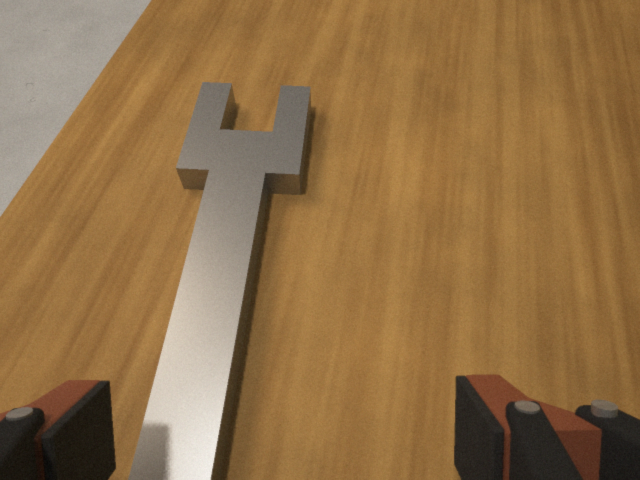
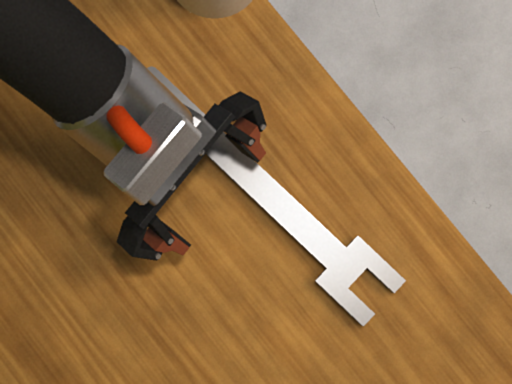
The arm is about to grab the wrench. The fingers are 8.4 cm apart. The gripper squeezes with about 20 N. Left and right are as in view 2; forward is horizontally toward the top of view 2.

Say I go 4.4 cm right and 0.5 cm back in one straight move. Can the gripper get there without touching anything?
Yes
